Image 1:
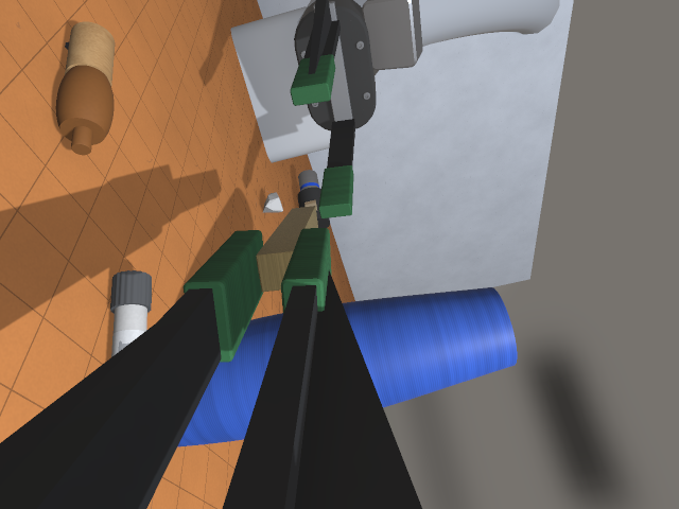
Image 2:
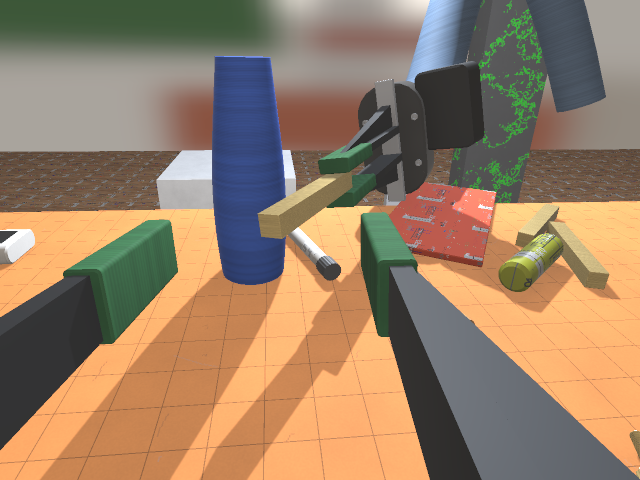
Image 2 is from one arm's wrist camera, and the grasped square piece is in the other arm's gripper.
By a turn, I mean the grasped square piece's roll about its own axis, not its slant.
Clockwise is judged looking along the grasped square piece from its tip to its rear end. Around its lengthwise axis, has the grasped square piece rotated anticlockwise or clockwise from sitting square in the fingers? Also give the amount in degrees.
Clockwise, 4.8°

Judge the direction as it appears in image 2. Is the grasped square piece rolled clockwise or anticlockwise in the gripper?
Clockwise

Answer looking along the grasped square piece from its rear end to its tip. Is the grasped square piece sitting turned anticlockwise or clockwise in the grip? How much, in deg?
Anticlockwise, 4.8°
